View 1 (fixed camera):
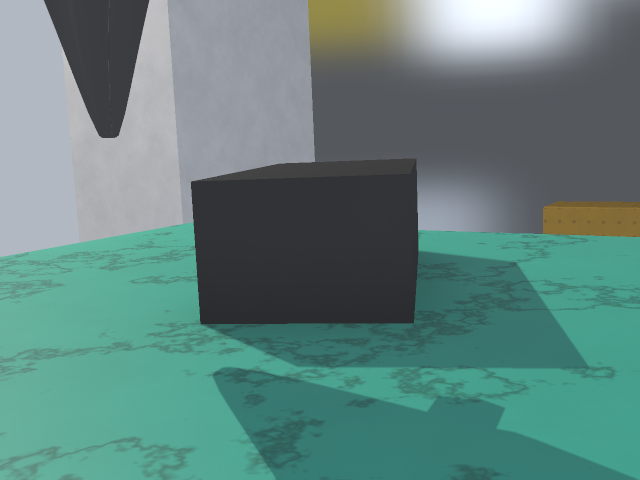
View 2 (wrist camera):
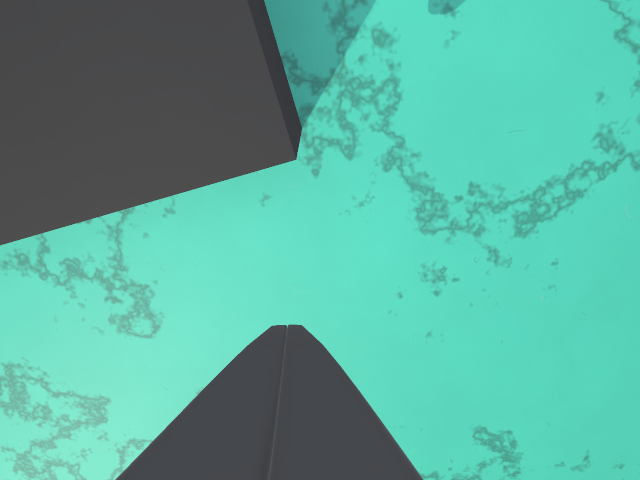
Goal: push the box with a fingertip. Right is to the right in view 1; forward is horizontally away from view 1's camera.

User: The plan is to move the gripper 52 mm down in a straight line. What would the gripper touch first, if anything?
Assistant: Nothing
